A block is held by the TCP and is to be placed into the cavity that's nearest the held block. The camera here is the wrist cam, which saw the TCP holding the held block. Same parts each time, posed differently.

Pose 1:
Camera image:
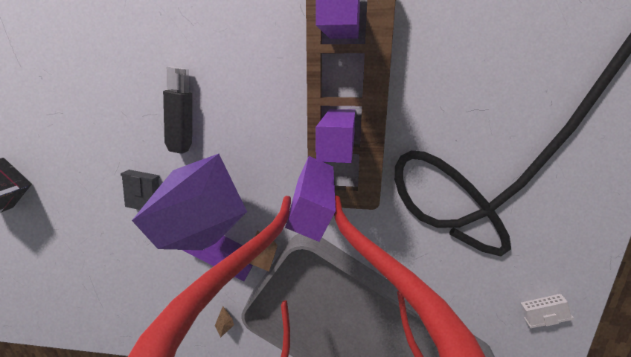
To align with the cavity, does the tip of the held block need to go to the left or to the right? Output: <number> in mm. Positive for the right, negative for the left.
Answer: 14.2
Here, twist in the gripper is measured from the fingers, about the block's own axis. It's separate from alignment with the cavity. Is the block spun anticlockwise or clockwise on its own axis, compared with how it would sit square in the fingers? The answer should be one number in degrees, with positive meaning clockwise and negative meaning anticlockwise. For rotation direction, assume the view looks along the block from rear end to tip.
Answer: 24
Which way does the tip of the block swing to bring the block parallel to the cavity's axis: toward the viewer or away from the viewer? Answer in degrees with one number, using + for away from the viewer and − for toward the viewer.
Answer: -2
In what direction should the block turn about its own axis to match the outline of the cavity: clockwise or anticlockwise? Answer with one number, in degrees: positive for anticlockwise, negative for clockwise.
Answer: 24

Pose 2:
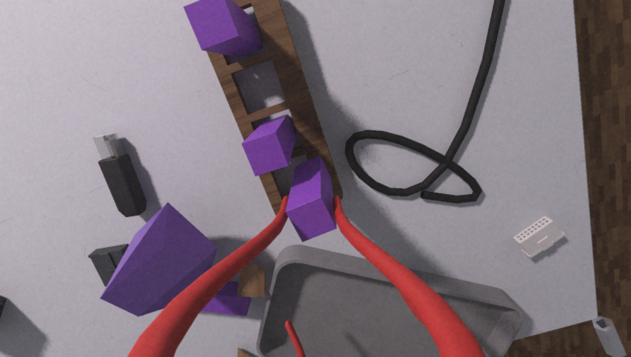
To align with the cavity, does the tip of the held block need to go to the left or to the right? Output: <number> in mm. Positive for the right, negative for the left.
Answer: -12.3
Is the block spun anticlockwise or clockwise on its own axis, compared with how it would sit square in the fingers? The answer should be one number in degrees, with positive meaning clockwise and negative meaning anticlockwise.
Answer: -25
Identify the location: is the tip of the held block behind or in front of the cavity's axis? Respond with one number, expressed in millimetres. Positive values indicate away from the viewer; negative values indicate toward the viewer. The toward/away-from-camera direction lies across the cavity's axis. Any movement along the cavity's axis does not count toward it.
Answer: -5.9
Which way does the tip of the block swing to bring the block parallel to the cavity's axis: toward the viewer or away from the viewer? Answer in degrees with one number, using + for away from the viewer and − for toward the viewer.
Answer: 1
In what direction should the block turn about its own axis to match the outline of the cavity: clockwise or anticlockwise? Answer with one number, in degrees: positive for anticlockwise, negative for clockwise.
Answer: -6

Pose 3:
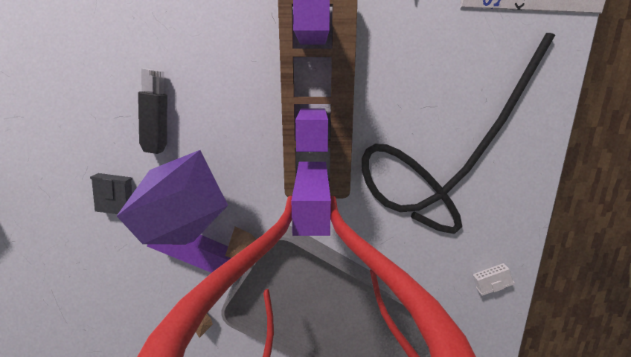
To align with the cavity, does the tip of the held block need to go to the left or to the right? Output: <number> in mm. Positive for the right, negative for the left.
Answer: 0.0
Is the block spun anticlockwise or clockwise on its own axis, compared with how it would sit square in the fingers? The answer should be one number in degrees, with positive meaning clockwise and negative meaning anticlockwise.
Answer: 0
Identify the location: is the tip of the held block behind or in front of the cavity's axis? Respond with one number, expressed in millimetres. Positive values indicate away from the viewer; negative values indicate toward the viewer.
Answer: 0.0
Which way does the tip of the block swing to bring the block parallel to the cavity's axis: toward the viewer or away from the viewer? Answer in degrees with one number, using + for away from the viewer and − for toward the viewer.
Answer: 0
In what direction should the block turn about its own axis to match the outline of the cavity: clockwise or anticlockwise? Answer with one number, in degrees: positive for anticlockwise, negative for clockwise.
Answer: 0

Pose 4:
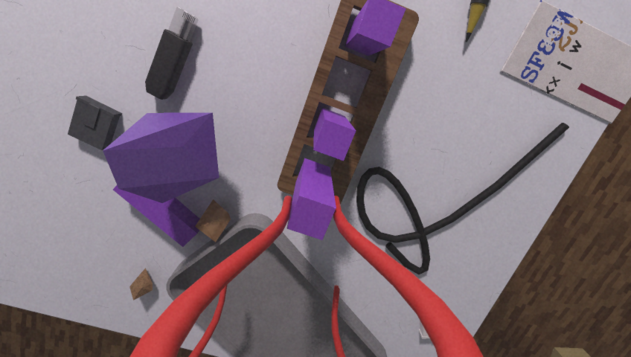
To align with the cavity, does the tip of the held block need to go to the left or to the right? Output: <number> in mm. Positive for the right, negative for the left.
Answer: 1.4
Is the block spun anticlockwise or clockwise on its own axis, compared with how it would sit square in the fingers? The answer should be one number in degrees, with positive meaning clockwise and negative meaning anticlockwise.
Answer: 20
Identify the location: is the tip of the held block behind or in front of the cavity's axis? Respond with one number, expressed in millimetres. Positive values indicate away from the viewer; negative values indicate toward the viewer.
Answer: 0.4
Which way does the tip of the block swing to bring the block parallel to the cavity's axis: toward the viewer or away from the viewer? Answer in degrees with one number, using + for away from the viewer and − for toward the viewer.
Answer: 0
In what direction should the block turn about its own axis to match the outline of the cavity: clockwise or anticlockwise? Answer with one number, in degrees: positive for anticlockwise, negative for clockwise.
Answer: 0

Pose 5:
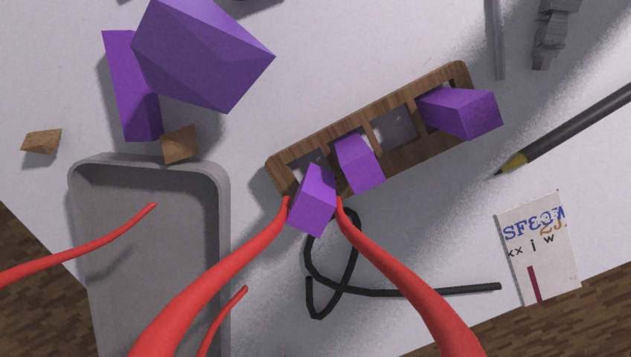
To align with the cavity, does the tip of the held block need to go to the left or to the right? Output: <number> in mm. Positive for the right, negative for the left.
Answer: -3.4
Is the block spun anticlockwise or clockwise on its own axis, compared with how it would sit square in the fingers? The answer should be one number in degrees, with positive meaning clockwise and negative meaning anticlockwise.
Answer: 26
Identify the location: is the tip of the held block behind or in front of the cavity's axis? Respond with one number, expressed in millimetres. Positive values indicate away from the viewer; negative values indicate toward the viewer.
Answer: 3.5
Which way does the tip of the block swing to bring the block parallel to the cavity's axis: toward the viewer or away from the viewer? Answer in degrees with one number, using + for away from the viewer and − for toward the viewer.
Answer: -4

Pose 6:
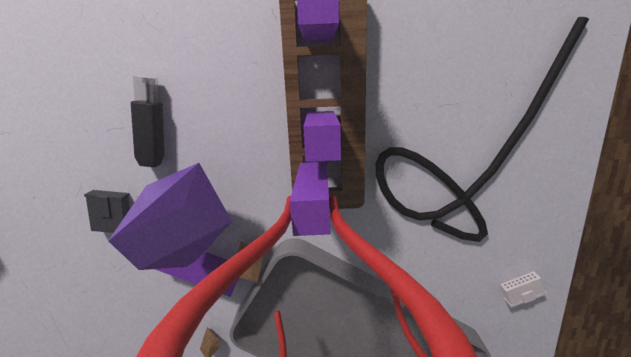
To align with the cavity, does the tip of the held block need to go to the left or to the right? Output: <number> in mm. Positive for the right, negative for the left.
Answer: 5.5
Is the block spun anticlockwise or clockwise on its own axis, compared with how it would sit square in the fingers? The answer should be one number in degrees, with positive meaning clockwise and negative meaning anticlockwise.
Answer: -3
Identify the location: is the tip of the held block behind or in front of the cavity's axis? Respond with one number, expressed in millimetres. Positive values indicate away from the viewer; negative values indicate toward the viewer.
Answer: 0.2
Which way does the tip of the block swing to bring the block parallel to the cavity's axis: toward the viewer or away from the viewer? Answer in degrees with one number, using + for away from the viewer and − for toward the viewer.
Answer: 0
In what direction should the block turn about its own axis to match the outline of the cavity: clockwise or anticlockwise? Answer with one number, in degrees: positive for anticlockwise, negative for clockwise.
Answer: -1

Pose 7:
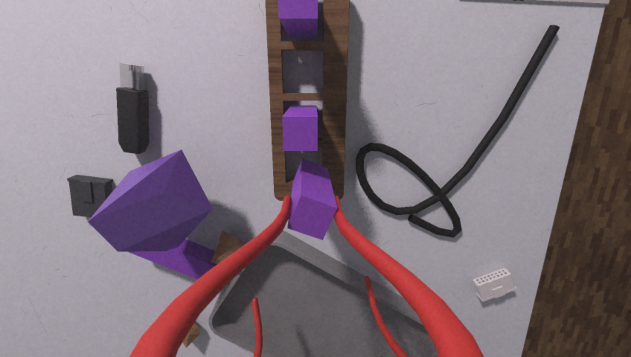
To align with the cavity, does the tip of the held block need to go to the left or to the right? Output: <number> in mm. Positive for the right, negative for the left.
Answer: -4.4
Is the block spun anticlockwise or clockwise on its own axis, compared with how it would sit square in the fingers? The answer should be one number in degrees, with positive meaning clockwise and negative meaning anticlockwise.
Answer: 22
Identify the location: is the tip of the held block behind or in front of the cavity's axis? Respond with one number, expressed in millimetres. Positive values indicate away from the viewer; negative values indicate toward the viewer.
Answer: 3.0
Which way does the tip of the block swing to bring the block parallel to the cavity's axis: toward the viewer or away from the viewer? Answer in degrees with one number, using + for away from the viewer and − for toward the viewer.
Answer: 0
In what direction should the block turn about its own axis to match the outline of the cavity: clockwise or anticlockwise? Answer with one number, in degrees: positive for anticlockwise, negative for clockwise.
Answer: 22
